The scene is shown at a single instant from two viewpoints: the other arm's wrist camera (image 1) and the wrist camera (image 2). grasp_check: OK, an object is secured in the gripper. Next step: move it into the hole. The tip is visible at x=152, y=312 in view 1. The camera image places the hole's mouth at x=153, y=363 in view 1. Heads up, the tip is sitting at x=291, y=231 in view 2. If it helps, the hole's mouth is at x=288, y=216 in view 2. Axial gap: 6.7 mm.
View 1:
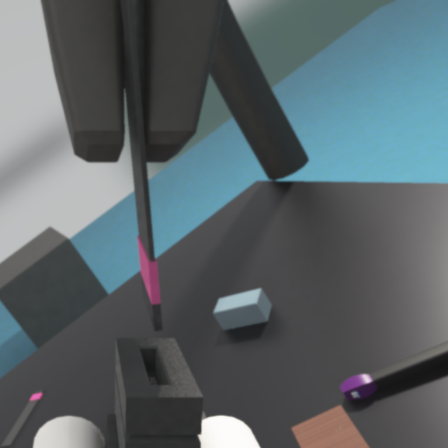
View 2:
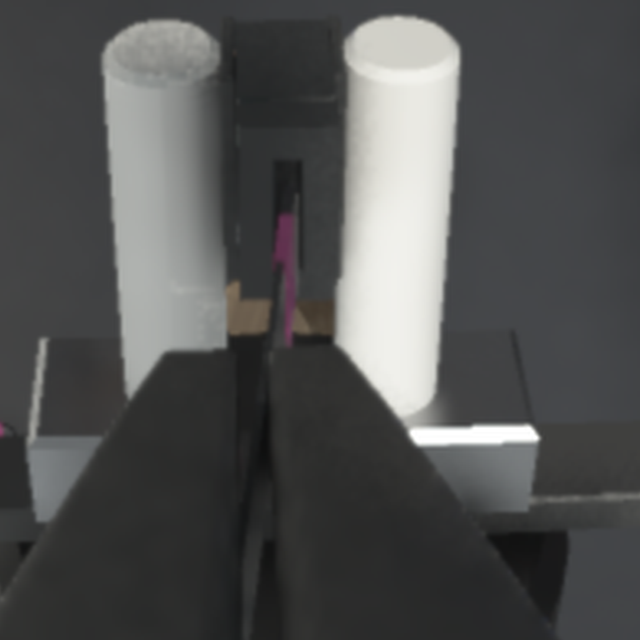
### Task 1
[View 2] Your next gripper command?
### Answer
Tilt the object's rear end 8° right and 9° towards the camera, pivoting on its tip. Move the object 2.6 mm away from the camera. Then guide it straight in.
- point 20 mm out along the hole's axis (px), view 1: x=156, y=223
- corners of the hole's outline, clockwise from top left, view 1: x=139, y=346, x=156, y=346, x=169, y=383, x=150, y=383
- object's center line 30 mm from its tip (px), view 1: x=132, y=98
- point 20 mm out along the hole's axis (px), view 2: x=297, y=342
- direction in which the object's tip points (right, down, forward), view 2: [0.11, -0.65, 0.75]
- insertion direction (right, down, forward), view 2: [-0.01, -0.53, 0.85]
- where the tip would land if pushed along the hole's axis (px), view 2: x=289, y=192
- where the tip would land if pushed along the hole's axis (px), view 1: x=151, y=355
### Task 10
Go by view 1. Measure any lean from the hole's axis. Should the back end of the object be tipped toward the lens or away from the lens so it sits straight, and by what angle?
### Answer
Away from the lens, 10°
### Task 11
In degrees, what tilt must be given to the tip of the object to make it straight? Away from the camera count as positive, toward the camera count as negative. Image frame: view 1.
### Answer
-10°
